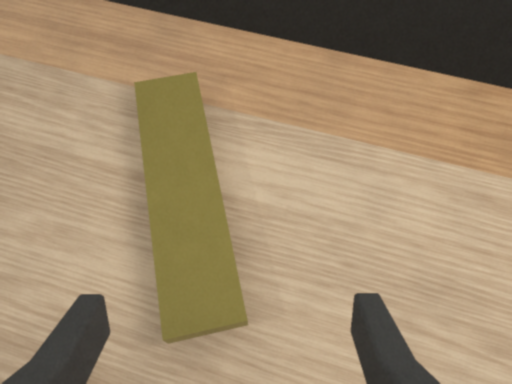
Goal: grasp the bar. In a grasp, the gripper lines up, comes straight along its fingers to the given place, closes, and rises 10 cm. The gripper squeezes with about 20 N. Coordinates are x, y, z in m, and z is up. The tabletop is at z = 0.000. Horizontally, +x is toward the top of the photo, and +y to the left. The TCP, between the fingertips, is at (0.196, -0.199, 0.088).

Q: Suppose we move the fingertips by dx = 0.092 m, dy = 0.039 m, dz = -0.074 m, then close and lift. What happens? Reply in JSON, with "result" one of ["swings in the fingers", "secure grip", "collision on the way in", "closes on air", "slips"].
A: {"result": "secure grip"}

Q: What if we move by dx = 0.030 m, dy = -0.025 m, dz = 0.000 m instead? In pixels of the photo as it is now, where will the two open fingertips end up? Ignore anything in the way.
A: (185, 234) and (408, 233)

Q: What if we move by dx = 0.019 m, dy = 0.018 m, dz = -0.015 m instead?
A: (82, 275) and (293, 274)

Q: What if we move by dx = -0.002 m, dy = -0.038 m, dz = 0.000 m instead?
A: (216, 320) and (462, 318)
